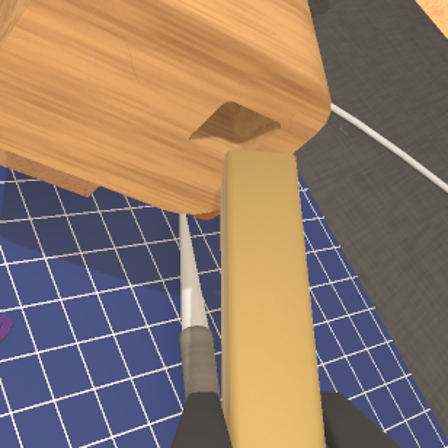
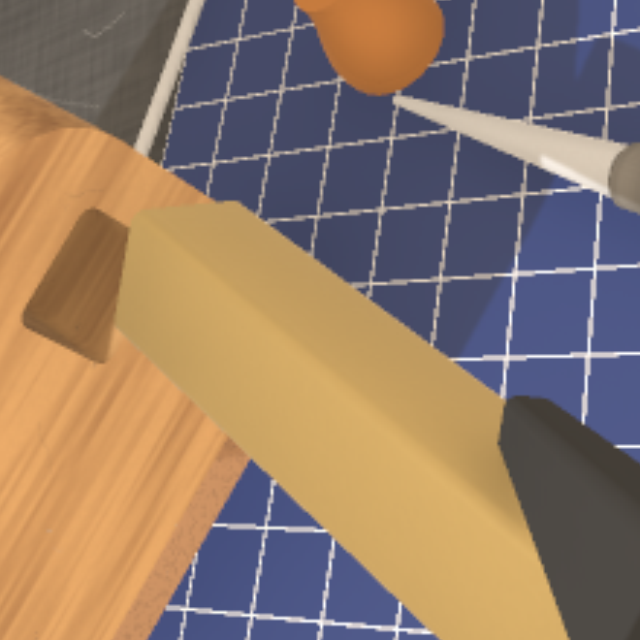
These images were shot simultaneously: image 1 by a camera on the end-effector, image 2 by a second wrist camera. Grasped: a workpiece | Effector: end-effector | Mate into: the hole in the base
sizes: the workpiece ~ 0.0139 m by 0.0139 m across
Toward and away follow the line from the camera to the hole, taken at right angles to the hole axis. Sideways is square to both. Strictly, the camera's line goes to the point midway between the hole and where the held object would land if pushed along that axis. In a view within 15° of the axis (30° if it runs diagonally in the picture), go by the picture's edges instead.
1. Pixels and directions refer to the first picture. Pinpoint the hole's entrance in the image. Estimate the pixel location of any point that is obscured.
[234, 132]
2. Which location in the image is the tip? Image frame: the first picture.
[256, 173]
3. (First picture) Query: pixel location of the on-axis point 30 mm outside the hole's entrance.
[249, 256]
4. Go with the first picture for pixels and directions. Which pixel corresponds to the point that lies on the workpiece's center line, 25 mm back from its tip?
[262, 273]
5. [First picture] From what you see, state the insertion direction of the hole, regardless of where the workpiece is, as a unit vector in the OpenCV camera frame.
[0.01, -0.76, 0.65]
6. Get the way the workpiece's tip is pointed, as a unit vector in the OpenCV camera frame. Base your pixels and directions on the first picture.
[0.09, -0.71, 0.70]
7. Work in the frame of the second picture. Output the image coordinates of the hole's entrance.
[97, 287]
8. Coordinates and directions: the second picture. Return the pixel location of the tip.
[176, 262]
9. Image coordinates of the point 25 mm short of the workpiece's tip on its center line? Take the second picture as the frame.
[316, 381]
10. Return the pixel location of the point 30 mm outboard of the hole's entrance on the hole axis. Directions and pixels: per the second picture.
[276, 407]
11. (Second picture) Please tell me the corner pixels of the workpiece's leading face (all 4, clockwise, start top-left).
[133, 212], [235, 202], [215, 309], [115, 324]
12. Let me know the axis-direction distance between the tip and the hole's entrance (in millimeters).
6.5
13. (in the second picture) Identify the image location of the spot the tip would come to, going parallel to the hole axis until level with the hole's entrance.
[140, 241]
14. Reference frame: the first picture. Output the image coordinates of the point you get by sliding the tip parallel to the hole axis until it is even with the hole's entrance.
[253, 148]
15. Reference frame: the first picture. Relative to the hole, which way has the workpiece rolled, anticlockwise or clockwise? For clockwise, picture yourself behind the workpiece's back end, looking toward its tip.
anticlockwise
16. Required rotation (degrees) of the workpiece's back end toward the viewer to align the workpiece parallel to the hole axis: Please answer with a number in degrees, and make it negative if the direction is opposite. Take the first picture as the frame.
-5
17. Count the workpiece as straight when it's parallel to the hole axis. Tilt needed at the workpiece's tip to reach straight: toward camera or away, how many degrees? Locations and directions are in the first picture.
Toward, 5°
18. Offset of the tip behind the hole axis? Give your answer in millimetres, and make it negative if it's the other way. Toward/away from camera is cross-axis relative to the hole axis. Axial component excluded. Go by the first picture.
5.9
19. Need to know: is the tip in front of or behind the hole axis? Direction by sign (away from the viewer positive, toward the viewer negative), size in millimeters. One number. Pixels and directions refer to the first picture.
5.9
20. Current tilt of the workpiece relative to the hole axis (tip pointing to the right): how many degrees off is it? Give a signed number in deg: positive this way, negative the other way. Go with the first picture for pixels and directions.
4
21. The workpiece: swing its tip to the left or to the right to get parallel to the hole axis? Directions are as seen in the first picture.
left
